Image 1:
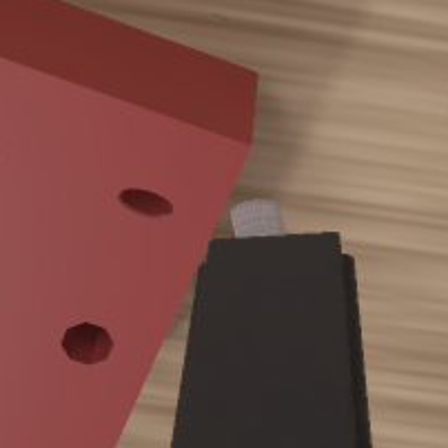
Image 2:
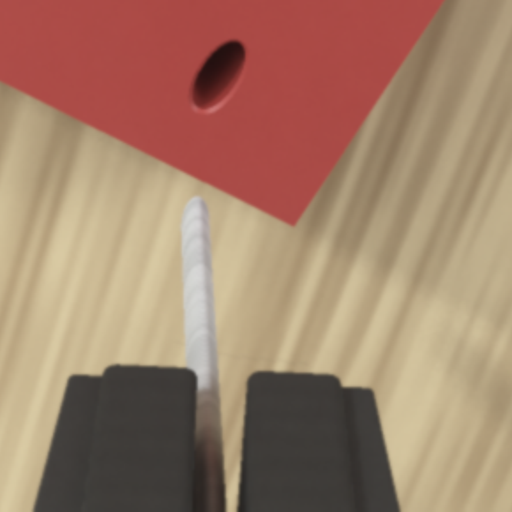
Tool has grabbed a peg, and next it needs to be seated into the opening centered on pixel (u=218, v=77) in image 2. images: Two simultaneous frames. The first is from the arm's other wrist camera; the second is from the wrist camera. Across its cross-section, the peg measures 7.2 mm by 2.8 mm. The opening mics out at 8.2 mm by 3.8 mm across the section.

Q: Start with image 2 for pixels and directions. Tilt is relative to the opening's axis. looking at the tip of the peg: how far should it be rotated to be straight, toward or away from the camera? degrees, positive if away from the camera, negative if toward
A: +10°

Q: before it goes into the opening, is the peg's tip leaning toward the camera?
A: yes

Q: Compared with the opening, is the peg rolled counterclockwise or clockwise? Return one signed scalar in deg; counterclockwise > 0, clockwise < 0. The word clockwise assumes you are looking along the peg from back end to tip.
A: 26

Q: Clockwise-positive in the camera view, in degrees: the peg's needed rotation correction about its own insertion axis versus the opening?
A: 26°

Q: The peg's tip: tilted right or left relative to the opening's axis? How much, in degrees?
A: 4 degrees left

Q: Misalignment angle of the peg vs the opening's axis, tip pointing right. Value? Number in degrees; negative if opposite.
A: -4

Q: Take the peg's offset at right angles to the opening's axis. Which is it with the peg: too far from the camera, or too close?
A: Too far from the camera, 16 mm.

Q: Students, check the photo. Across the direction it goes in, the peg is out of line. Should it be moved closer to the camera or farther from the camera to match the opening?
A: Closer
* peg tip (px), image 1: [254, 208]
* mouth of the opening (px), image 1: [146, 203]
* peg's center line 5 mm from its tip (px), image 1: [259, 226]
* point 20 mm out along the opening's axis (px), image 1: [122, 295]
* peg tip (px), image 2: [195, 223]
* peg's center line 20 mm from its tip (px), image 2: [202, 382]
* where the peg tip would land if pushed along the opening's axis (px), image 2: [195, 219]
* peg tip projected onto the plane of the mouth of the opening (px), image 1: [254, 205]
